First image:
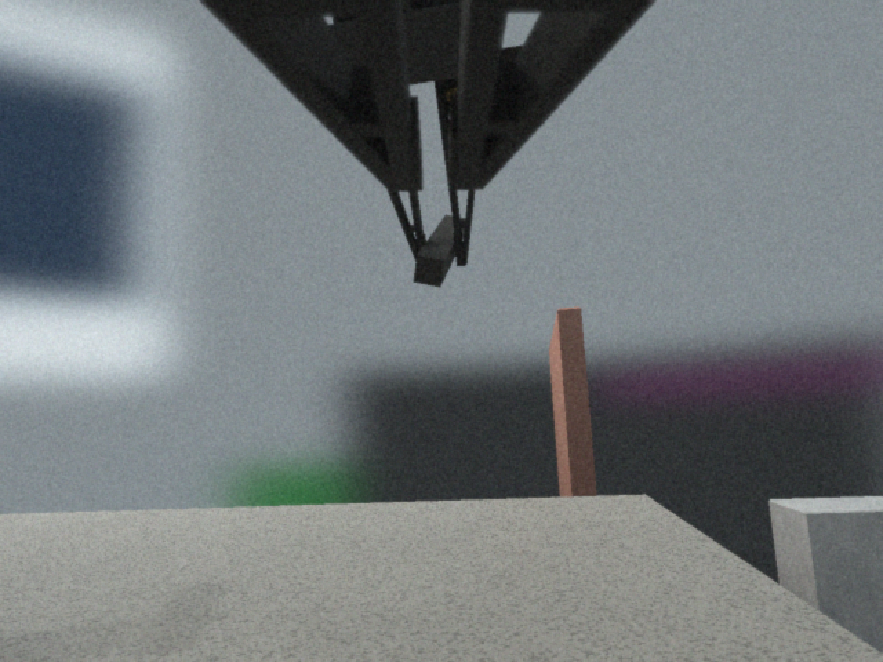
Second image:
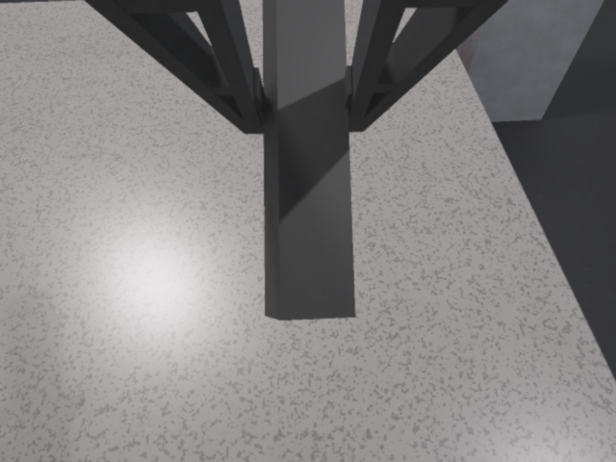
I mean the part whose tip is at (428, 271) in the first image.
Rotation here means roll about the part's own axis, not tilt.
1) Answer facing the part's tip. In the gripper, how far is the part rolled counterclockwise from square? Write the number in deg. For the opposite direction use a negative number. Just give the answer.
-16.6

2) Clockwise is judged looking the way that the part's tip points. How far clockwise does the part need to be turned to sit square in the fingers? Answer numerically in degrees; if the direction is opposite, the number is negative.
16.6

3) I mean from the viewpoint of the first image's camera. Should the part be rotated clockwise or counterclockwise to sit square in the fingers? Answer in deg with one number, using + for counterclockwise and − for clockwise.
16.6

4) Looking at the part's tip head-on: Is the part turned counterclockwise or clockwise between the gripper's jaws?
Clockwise
